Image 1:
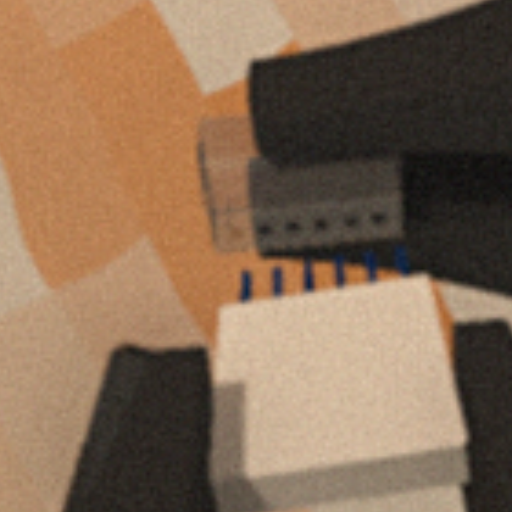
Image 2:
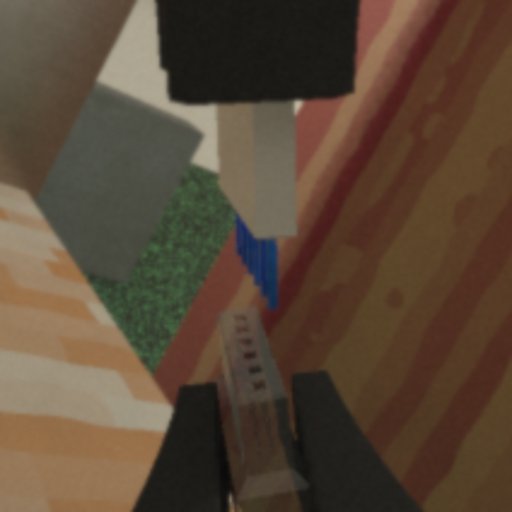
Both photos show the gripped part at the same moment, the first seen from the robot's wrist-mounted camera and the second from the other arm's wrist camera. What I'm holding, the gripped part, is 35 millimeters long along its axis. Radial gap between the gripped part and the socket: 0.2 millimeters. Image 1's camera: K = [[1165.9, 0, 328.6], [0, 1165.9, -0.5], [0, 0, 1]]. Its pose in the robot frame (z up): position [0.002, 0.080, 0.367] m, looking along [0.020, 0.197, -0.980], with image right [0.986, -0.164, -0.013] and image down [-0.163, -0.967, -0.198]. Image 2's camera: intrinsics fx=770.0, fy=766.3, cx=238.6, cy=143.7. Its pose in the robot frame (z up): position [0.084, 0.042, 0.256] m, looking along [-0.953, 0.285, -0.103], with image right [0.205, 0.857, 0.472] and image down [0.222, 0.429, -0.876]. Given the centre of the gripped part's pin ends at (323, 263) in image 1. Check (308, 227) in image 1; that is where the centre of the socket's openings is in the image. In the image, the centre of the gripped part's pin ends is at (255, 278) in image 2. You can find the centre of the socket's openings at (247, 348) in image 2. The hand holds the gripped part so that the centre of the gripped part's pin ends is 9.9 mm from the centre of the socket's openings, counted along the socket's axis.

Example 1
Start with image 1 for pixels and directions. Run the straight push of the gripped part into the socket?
Not yet. Swing the gripped part's tail end 5° away from the camera, pivoting on its tip. Roll it 4° clockwise, as seen from its tail end. Shift the gripped part 1 mm left and 2 mm away from the camera. Then push it straight in.
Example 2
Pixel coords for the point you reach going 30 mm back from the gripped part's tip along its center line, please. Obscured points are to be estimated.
(338, 443)
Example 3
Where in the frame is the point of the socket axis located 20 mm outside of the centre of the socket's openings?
(320, 335)
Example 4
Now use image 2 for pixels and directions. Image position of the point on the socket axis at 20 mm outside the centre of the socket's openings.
(231, 199)
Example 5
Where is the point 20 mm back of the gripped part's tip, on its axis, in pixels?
(251, 118)
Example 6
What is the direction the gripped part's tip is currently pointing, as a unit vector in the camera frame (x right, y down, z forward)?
[0.03, 0.98, 0.21]
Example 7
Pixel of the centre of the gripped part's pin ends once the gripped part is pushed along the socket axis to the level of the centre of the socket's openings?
(262, 350)
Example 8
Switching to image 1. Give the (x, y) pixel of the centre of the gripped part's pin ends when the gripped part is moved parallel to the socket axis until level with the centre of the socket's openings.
(316, 214)
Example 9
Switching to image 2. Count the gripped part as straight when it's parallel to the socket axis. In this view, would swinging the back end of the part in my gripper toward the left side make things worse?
No
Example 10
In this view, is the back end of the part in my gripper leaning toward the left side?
No
